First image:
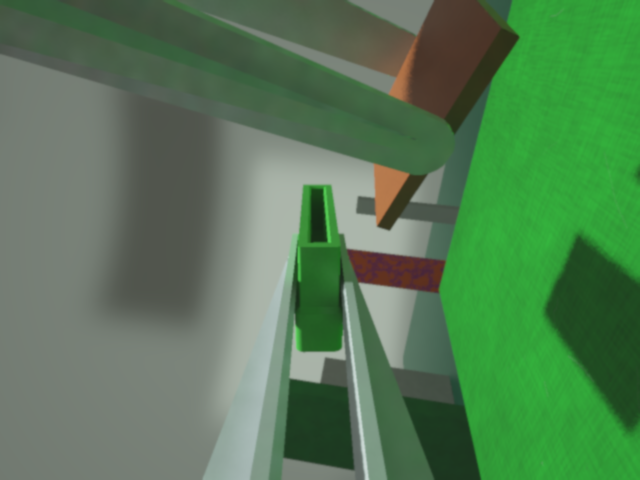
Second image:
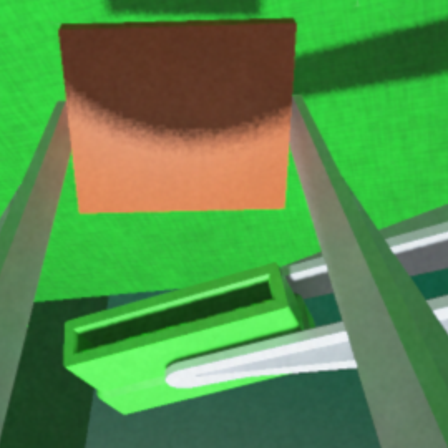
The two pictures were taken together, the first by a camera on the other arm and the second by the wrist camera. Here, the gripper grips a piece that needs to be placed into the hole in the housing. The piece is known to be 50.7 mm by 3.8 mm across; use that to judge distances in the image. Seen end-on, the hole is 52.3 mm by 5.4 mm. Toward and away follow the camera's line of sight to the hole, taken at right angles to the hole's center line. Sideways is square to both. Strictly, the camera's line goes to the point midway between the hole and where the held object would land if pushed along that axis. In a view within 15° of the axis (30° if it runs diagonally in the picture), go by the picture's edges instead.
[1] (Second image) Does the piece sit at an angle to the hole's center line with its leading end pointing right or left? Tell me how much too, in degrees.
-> 27° left
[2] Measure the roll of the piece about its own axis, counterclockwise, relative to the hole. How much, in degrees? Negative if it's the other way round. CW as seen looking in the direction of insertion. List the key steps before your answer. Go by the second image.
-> Across its leading end, its midline runs from (80, 208) to (283, 204)
Matched to the hole, that would run from (80, 211) to (282, 201)
So it's rolled about 2° clockwise
Final answer: -2
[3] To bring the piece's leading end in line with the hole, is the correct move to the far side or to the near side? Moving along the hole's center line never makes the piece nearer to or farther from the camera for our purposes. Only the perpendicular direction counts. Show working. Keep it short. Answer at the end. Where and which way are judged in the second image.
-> The second image: leading end at (181, 206), hole at (169, 315)
The first image: leading end at (379, 172), hole at (318, 209)
Let g be the gap along the axis, d the offset away from the second image's camera, and s the offset to the right in the second image
s ≈ 18.9 mm
In the second image it looks 16.0 mm out along the axis: 0.51 g + 0.85 d - 0.1 s = 16.0
In the first image it looks 11.2 mm out along the axis: 0.93 g + 0.17 d - 0.31 s = 11.2
Solving: g = 16.3 mm, d = 11.3 mm
Final answer: Near side
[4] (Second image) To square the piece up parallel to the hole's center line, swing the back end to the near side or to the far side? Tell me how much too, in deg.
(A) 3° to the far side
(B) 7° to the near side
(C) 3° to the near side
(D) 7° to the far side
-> B
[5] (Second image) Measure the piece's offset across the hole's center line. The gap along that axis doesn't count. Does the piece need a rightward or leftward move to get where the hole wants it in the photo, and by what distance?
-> Leftward, 18.9 mm
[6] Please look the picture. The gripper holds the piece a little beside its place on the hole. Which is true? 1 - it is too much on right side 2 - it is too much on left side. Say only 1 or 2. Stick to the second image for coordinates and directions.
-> 1
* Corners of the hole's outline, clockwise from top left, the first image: (310, 186), (323, 186), (328, 241), (309, 241)
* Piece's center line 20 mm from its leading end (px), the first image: (411, 113)
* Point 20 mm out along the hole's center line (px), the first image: (317, 151)
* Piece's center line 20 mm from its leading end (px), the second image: (179, 137)
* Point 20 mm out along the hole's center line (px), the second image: (137, 281)
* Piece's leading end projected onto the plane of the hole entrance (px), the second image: (202, 237)
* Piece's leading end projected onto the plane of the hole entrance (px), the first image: (375, 221)
